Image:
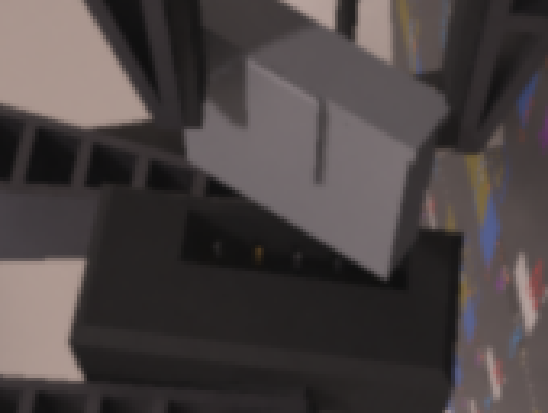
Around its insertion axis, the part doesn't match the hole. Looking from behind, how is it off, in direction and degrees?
Clockwise by 27°
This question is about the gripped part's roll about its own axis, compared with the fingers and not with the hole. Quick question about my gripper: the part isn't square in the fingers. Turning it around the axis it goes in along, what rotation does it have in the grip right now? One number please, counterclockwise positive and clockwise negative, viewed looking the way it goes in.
-31°
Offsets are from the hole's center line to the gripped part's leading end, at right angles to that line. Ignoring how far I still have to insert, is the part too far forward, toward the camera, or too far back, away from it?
It's too far back.
